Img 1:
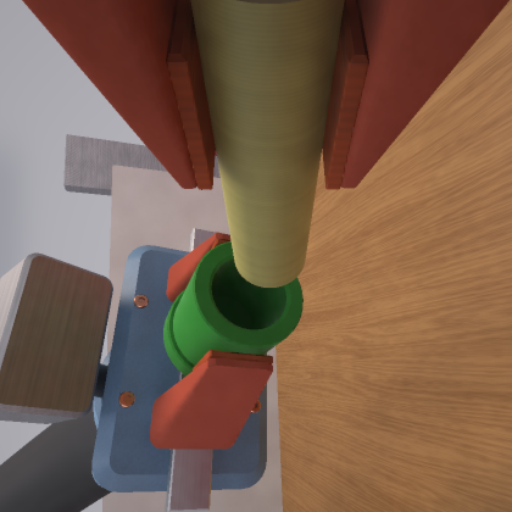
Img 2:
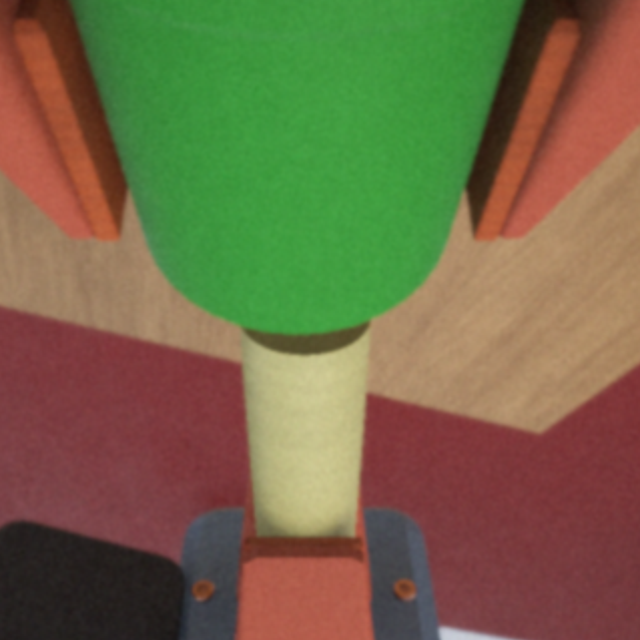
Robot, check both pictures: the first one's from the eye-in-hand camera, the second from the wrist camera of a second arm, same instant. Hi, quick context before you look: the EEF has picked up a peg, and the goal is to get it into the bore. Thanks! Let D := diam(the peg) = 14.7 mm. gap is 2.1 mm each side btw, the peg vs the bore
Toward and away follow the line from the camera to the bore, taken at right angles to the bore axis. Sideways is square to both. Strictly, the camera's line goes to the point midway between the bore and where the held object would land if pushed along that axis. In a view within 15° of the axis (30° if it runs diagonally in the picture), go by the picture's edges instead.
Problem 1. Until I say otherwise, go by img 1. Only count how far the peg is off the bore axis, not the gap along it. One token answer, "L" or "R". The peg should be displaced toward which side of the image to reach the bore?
R
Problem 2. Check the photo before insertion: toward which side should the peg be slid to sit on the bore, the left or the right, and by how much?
The right, 2 mm
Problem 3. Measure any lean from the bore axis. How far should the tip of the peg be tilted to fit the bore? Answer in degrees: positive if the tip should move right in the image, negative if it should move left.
-18°
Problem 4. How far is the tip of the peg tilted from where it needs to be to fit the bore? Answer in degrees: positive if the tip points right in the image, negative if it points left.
+18°
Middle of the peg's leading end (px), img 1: [270, 255]
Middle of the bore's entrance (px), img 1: [251, 290]
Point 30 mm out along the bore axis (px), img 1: [307, 224]
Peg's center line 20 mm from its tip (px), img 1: [269, 193]
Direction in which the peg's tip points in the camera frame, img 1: [-0.02, 0.44, 0.90]
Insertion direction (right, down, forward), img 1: [-0.39, 0.41, 0.83]
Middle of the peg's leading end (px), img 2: [305, 314]
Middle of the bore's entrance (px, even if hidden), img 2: [296, 205]
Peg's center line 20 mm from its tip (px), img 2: [305, 440]
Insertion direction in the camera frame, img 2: [0.00, -0.46, -0.89]
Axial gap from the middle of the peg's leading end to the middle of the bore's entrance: 16 mm
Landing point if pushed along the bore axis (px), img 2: [306, 218]
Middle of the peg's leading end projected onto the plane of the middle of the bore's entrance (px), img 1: [245, 286]
